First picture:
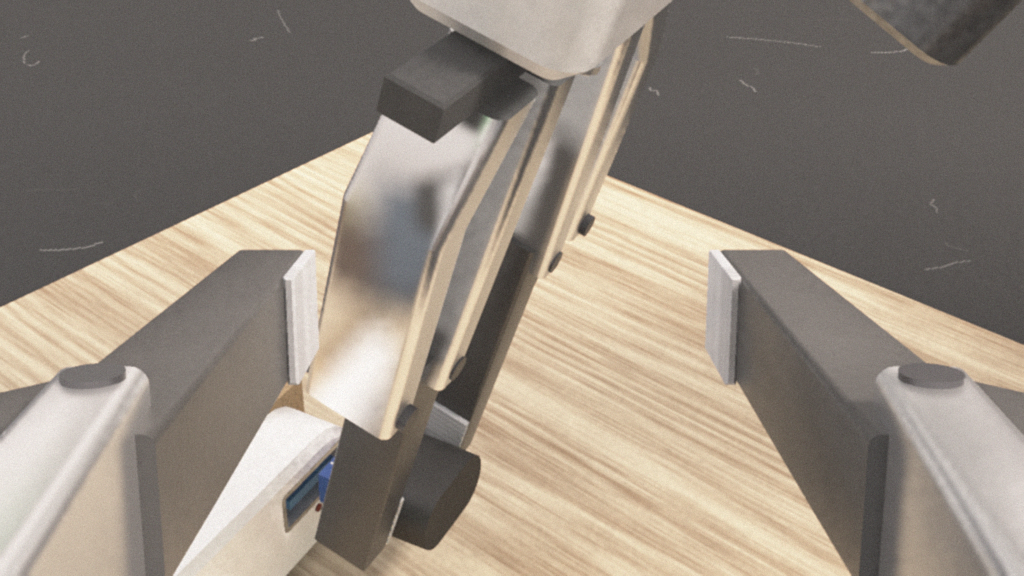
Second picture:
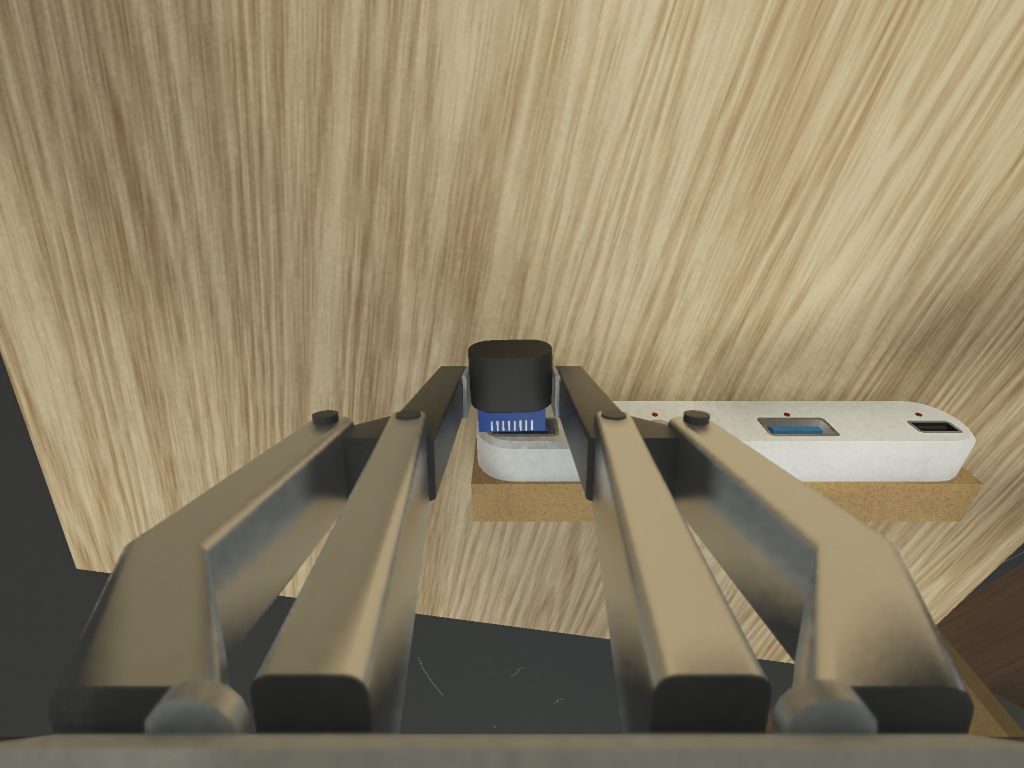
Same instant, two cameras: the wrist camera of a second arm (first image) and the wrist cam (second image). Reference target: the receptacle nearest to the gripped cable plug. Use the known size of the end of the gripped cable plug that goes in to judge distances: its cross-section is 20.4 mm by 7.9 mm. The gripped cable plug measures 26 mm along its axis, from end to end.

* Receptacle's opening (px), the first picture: (315, 483)
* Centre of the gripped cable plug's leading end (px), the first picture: (345, 458)
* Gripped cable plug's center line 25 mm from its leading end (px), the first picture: (449, 500)
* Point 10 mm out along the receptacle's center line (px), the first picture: (354, 499)
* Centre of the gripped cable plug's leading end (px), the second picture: (512, 424)
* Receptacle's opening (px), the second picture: (523, 426)
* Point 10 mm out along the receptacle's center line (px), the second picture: (523, 401)
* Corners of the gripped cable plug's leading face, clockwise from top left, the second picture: (480, 418), (543, 417), (545, 431), (478, 432)
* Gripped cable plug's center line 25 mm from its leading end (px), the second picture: (510, 352)
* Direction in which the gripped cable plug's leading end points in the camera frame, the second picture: [0.02, 0.89, 0.46]
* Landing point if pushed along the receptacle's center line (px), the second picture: (512, 438)
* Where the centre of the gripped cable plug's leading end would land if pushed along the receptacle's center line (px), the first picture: (324, 449)
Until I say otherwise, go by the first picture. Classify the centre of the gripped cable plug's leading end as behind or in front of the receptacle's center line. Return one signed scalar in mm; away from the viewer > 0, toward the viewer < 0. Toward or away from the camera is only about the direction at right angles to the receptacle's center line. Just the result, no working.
-2.6
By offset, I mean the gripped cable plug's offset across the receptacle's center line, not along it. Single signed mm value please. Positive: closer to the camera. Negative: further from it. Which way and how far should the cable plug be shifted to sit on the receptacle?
-2.6
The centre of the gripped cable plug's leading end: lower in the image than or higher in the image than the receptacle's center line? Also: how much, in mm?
Higher, 7.2 mm
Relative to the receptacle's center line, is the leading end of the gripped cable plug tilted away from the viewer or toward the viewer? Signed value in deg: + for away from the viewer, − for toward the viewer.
-2
